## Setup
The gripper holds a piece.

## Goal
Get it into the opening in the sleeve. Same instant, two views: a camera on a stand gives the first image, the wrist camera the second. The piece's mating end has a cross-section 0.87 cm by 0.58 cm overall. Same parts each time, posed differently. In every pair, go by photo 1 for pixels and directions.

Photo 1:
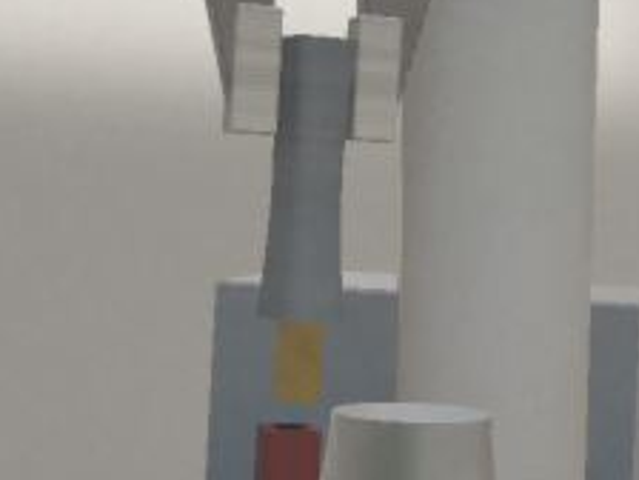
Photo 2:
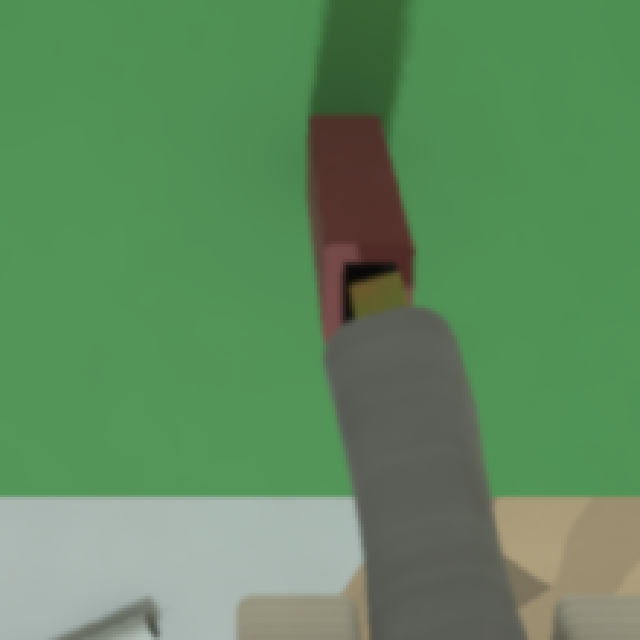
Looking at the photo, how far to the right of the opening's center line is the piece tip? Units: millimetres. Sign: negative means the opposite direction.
1.0
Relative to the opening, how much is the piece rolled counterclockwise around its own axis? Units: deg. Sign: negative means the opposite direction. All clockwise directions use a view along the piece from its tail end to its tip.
18
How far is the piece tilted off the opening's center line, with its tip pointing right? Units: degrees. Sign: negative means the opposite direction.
0
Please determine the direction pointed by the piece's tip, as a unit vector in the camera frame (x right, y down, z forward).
[-0.05, 1.00, 0.00]

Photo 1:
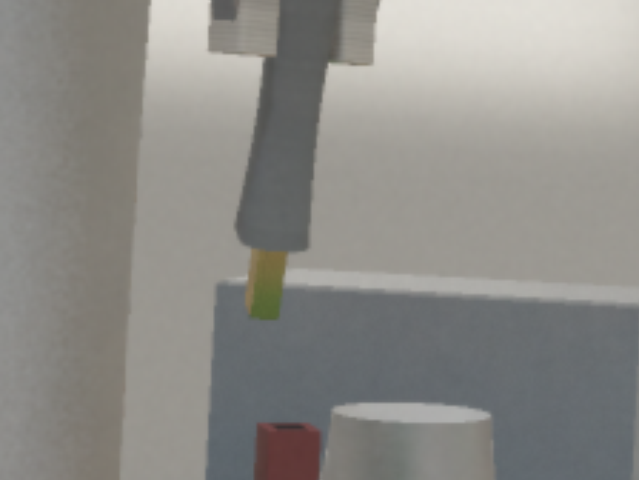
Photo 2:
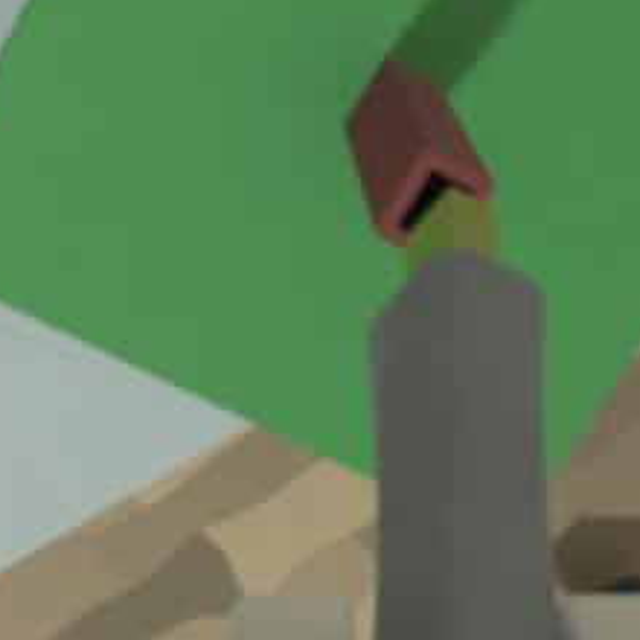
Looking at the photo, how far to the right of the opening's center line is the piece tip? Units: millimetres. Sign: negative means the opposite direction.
-6.8
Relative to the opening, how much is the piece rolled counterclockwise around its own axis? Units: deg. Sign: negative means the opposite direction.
-3
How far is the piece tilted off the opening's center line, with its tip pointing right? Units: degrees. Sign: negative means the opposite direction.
-4
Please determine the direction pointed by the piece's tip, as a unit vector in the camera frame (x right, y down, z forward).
[-0.19, 0.95, 0.27]

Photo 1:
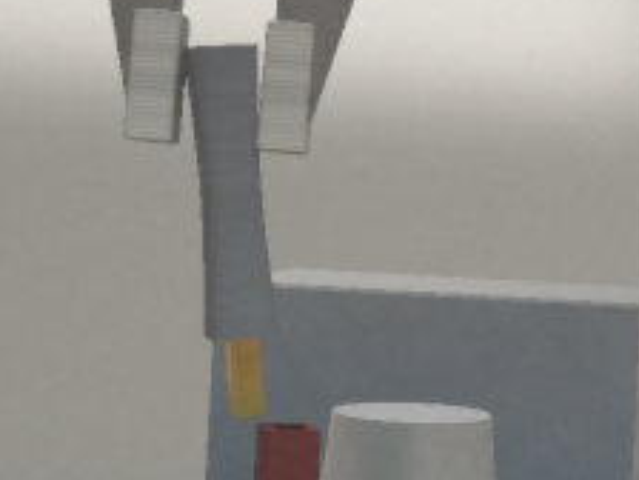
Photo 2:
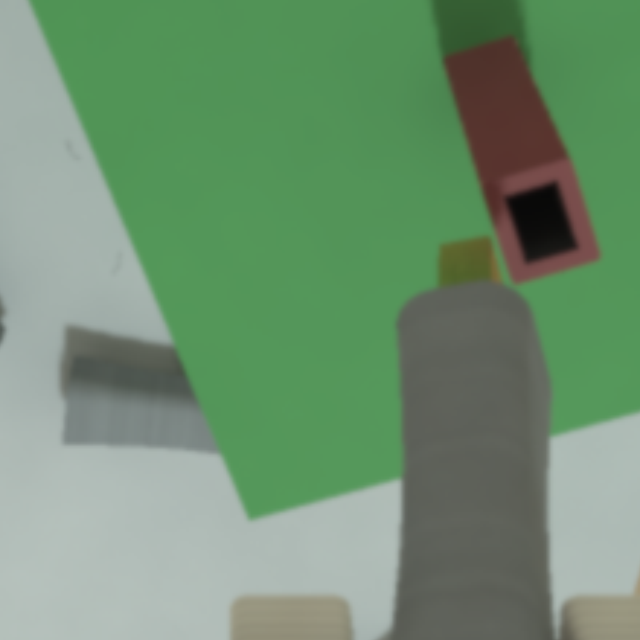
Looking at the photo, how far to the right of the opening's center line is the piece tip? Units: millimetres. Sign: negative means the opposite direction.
-8.3
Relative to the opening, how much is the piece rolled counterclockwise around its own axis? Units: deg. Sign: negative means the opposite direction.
-3
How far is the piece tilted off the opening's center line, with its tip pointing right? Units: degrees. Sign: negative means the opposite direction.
7
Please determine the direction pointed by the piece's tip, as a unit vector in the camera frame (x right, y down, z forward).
[0.05, 0.99, 0.09]
